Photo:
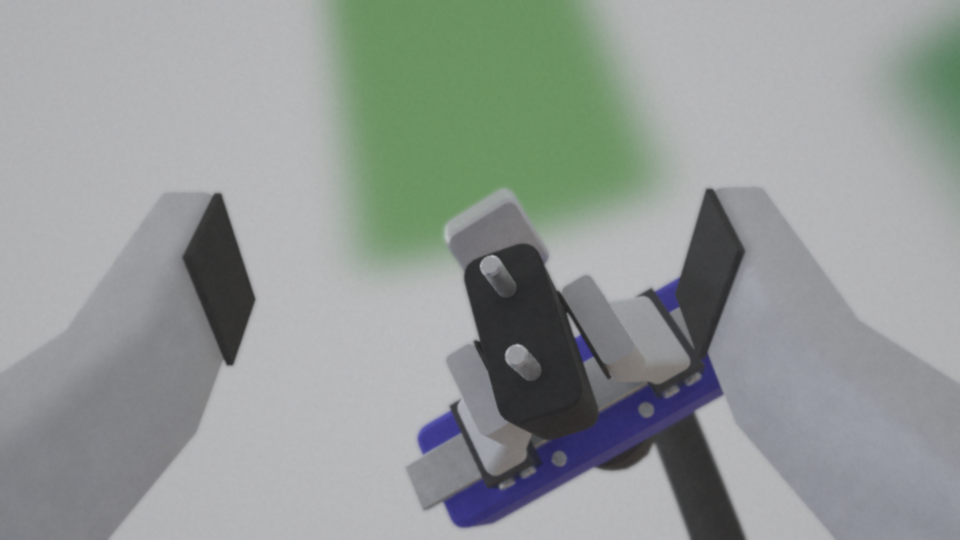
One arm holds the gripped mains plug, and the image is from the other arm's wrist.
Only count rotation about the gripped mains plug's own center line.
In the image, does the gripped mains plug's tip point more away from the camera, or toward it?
Toward
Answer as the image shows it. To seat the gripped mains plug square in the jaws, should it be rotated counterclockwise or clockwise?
Counterclockwise
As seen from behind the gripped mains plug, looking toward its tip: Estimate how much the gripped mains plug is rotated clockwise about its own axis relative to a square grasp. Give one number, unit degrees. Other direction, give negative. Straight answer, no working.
-12
